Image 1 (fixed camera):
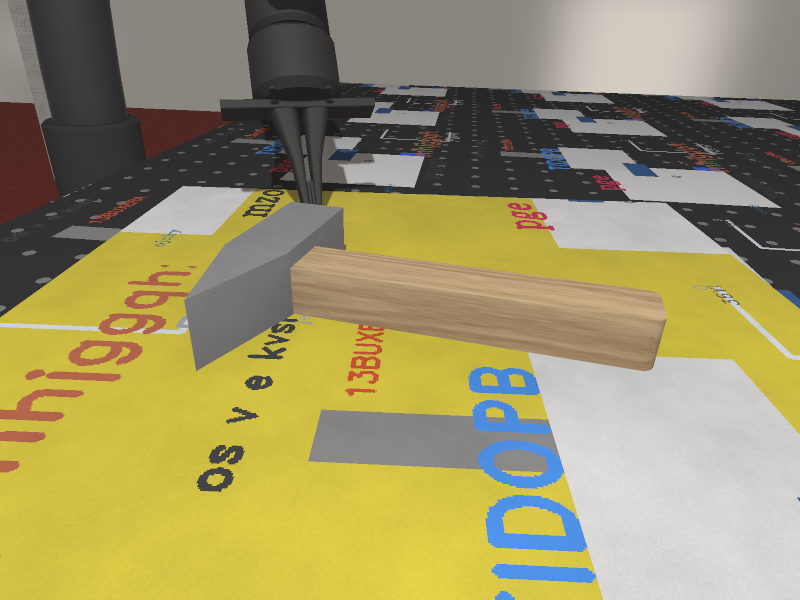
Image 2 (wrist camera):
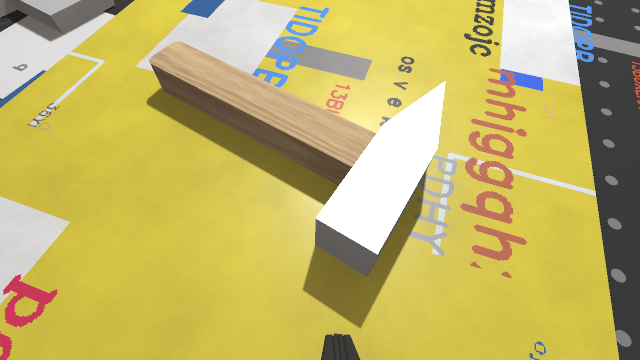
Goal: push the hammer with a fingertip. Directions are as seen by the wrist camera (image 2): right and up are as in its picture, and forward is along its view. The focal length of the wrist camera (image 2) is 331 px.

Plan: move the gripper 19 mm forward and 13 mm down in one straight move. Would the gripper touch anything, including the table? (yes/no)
yes
